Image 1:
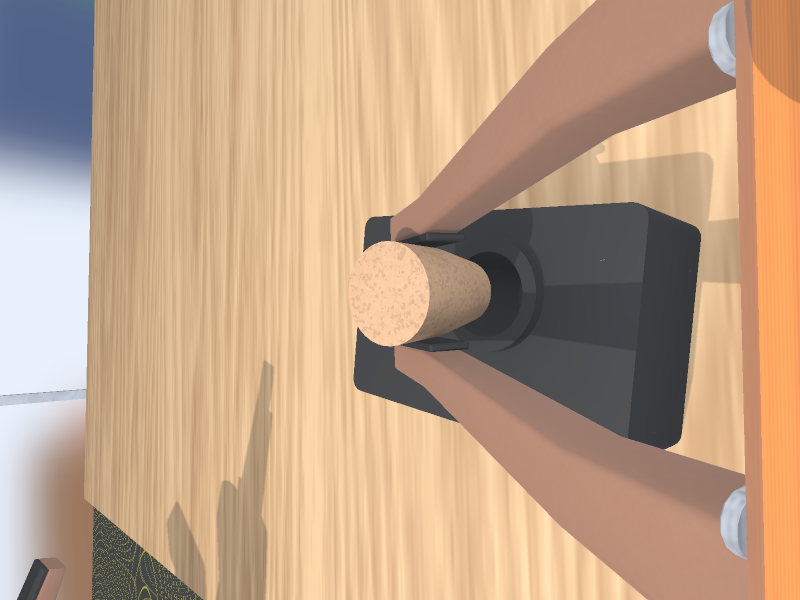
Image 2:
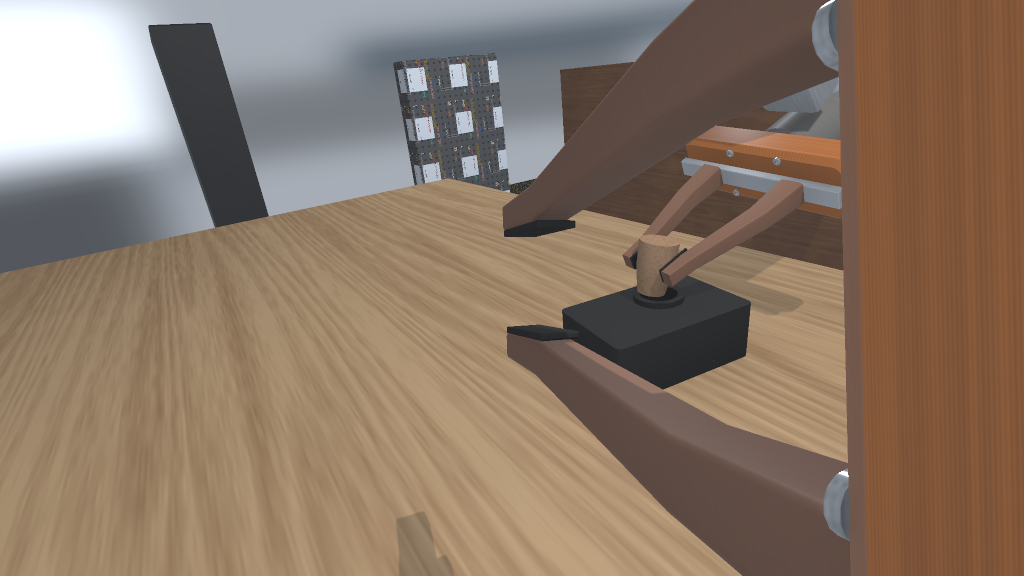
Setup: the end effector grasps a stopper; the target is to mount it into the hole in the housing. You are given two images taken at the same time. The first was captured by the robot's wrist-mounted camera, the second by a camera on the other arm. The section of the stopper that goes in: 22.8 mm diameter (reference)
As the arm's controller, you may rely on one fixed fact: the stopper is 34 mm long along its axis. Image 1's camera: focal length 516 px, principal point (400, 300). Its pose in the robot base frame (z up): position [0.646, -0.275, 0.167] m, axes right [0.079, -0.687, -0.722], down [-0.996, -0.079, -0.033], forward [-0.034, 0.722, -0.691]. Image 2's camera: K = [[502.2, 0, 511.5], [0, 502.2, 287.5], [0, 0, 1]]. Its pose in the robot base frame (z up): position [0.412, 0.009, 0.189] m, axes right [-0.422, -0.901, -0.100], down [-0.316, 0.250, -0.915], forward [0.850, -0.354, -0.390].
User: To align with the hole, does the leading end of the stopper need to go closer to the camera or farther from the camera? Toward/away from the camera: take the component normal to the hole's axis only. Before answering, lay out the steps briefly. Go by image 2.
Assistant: Image 2: leading end at (650, 291), hole at (658, 293)
Image 1: leading end at (463, 291), hole at (485, 294)
Let g be the gap along the axis, d the offset away from image 2's camera, and s the offset to the right in image 2
s ≈ -4.6 mm
In image 2 it looks 0.9 mm out along the axis: 0.91 g + 0.41 d = 0.9
In image 1 it looks 6.1 mm out along the axis: 0.6 g - 0.52 d - 0.6 s = 6.1
Solving: g = 2.6 mm, d = -3.5 mm
Answer: Farther

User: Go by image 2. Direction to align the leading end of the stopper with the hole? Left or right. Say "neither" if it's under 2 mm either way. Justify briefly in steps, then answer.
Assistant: Leading end at (650, 291), hole at (658, 293)
Gap along the axis ≈ 2.5 mm
Pushed straight in, it lands at (650, 295)
Its miss has a component of 7.5 px left
Scale that way ≈ 1.63 px/mm
Offset = 7.5 / 1.63 = 4.6 mm
Answer: Right

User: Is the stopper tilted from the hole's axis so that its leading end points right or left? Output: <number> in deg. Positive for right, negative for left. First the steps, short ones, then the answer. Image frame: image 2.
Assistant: Leading end at (650, 291)
30 mm back along its center line: (658, 246)
If it were straight, that would be at (651, 246)
The difference has a component of 7.3 px right
At about 1.7 px/mm, that's 7.3 / 1.7 = 4.3 mm
Its tail end leans asin(4.3 / 30) = 8° that way, so its leading end points left
Answer: -8

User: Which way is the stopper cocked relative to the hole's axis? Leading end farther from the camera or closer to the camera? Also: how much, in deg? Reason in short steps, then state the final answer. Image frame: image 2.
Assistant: If it were straight, the stopper would be seen about 66° from end-on
It's seen about 69° from end-on
Its tail end leans 69 - 66 = 3° farther from the camera, so its leading end points closer to the camera
Answer: 3 deg closer
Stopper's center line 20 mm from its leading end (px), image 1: (421, 292)
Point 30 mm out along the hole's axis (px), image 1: (408, 289)
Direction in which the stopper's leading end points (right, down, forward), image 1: [0.62, -0.03, 0.78]
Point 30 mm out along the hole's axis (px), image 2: (659, 248)
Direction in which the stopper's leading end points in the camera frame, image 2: [-0.05, 0.92, 0.38]
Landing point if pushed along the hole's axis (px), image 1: (469, 291)
